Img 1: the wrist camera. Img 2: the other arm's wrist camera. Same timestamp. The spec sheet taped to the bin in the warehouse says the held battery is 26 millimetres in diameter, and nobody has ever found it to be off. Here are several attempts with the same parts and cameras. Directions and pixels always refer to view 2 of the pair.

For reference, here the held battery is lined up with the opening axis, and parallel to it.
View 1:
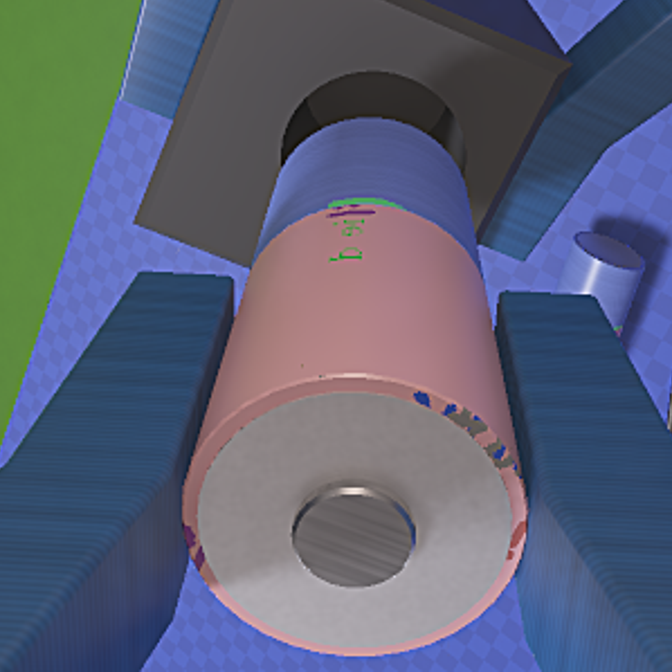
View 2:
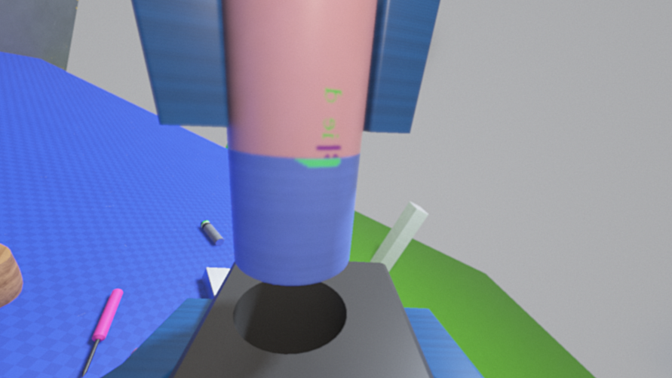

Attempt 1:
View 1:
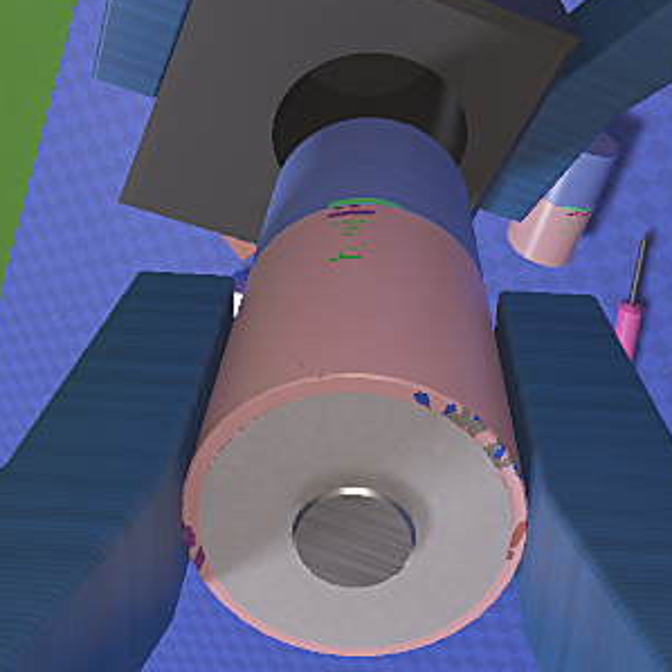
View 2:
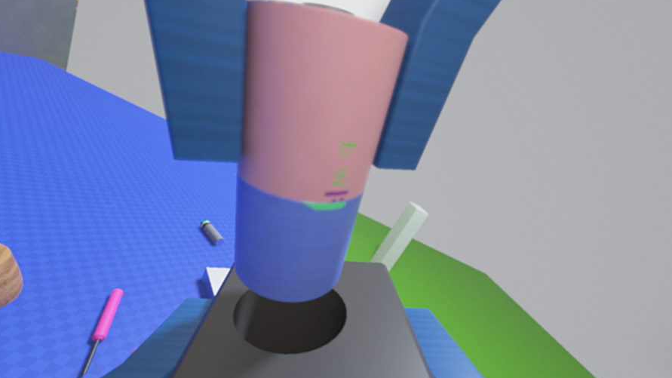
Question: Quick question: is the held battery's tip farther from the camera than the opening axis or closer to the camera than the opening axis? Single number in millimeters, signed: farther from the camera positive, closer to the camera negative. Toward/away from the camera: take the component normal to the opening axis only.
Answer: +3.2
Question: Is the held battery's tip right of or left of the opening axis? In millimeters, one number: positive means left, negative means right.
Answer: +0.9
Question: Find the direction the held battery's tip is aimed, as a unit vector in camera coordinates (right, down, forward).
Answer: [-0.18, 0.85, 0.49]
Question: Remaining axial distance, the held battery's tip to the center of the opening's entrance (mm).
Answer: 11.4 mm

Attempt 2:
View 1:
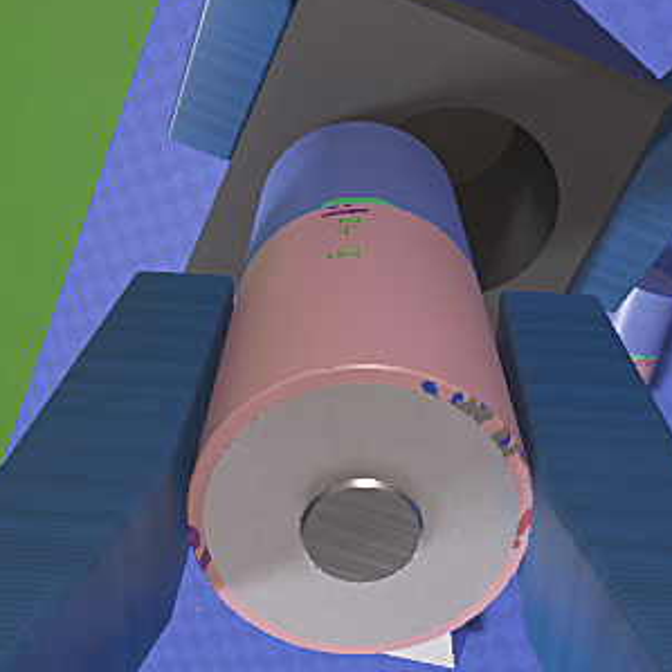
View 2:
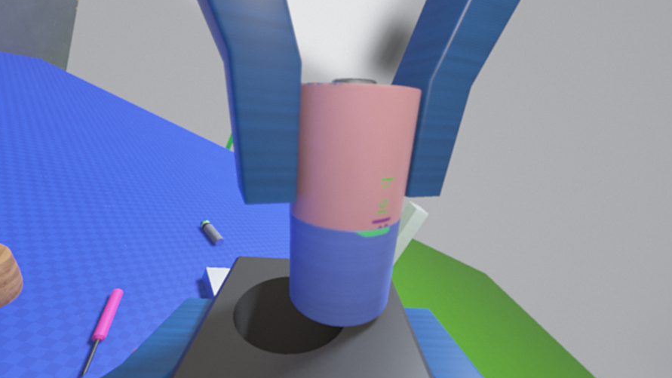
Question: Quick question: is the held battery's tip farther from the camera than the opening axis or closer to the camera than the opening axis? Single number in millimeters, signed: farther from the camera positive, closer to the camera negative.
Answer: +5.8
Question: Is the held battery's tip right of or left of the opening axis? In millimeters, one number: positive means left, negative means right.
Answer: -11.8
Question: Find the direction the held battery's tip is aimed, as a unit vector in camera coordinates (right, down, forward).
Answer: [-0.04, 0.93, 0.37]
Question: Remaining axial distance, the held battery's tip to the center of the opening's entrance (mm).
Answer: 1.7 mm
